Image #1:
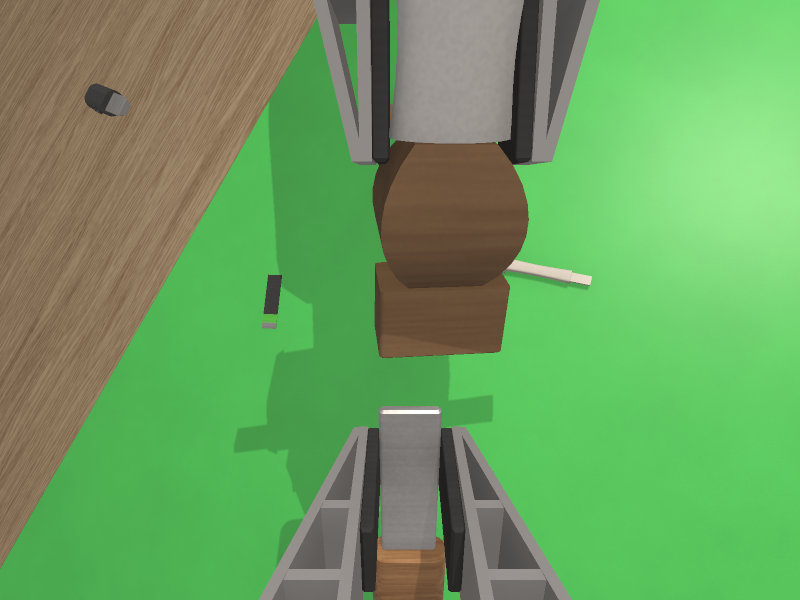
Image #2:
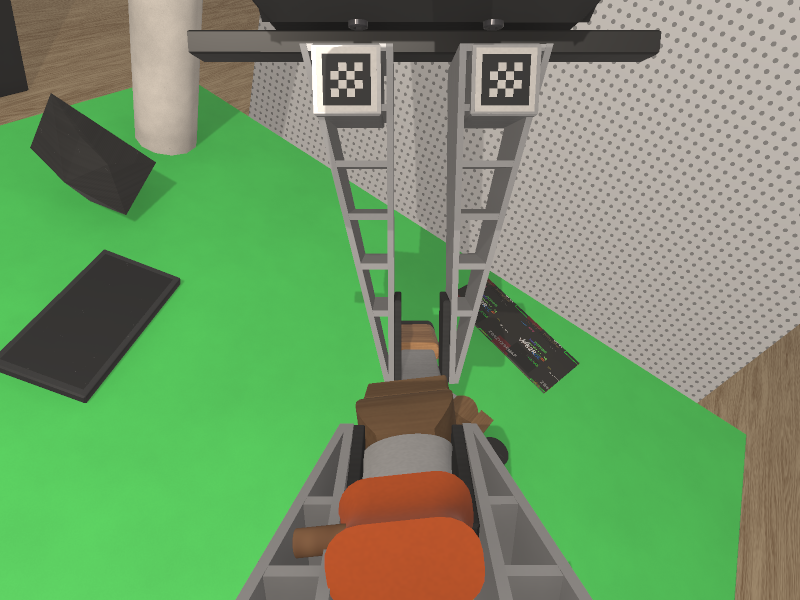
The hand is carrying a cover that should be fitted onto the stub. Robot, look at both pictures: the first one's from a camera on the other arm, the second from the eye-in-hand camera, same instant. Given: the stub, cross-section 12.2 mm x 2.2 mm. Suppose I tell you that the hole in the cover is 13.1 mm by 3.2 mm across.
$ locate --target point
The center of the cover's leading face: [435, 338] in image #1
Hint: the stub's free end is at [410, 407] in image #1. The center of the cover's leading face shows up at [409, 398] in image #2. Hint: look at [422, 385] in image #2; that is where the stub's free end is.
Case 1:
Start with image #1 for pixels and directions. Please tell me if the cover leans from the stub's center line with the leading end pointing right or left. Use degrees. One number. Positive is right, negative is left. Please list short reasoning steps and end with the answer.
Leading end at [435, 338]
50 mm back along its center line: [460, 10]
If it were straight, that would be at [448, 9]
The difference has a component of 11.7 px right
At about 7.88 px/mm, that's 11.7 / 7.88 = 1.5 mm
Its back end leans asin(1.5 / 50) = 2° that way, so its leading end points left
Final answer: -2
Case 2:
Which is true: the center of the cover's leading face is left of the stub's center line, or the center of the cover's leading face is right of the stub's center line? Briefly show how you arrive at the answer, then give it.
Leading end at [435, 338], stub at [410, 407]
Gap along the axis ≈ 16.8 mm
Pushed straight on, it lands at [432, 414]
Its miss has a component of 22.8 px right
Scale that way ≈ 5.29 px/mm
Offset = 22.8 / 5.29 = 4.3 mm
Final answer: Right
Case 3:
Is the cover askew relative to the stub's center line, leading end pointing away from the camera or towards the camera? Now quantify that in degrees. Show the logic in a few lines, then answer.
If it were straight, the cover would be seen about 57° from end-on
It's seen about 56° from end-on
Its back end leans 57 - 56 = 1° towards the camera, so its leading end points away from the camera
Final answer: Away, 1°
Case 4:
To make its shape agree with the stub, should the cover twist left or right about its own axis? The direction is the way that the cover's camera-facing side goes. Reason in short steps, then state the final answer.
Across its leading end, its midline runs from [376, 341] to [493, 336]
Matched to the stub, that would run from [376, 337] to [494, 340]
So it's rolled about 7° right
Final answer: Left
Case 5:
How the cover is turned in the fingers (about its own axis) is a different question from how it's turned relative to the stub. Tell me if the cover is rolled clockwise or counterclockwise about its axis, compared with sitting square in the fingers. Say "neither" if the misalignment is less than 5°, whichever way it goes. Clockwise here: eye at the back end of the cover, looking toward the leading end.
Counterclockwise
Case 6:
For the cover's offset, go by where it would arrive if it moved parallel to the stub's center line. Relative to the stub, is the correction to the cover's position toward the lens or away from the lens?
Away from the lens
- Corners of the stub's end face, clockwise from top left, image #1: [381, 406], [438, 406], [438, 409], [381, 409]
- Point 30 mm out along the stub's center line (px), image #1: [411, 264]
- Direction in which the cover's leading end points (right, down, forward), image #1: [-0.03, 0.87, 0.50]
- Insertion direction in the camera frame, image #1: [0.00, 0.88, 0.48]
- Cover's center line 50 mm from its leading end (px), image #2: [406, 490]
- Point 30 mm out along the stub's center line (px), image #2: [428, 424]
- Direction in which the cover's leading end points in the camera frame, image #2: [0.03, -0.12, 0.99]
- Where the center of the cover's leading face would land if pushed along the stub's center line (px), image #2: [407, 379]
